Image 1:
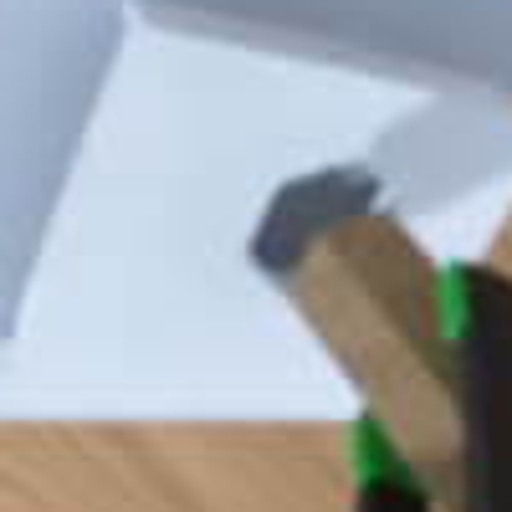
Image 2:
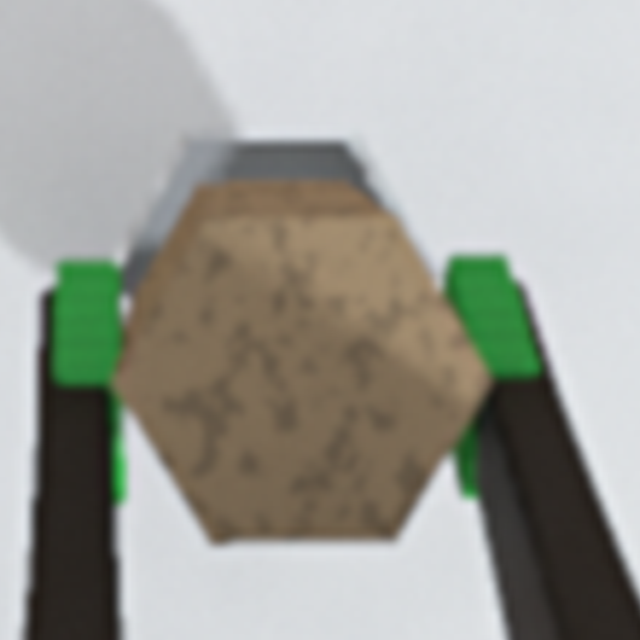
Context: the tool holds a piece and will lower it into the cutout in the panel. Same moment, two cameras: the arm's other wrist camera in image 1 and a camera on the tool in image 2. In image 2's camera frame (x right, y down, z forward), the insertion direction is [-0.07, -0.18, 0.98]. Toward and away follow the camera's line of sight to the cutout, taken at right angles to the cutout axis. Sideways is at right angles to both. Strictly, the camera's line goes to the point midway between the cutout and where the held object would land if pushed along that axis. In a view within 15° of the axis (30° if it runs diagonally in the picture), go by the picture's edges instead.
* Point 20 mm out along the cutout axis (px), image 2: [291, 298]
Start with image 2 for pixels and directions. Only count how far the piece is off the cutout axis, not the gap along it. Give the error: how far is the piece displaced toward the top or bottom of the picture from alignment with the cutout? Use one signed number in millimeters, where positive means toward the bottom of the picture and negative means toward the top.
+1 mm
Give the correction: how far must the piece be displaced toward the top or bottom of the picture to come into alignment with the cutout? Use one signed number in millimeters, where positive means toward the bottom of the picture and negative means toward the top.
-1 mm
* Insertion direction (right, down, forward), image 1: [-0.48, -0.70, 0.53]
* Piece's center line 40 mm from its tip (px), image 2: [294, 364]
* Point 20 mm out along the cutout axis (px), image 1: [378, 303]
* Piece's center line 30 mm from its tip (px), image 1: [449, 388]
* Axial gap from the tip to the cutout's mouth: 13 mm
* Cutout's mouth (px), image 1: [324, 230]
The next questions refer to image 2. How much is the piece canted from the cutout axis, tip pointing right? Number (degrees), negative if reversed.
2
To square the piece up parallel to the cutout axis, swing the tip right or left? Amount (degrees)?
Left, 2°
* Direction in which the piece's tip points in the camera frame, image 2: [-0.03, -0.19, 0.98]
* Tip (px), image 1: [354, 270]
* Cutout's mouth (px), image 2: [271, 277]
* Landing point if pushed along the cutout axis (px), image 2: [259, 293]
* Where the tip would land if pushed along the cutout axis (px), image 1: [320, 224]
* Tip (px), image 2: [270, 307]
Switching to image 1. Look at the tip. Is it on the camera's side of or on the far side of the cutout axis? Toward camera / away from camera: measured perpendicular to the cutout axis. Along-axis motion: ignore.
Camera's side
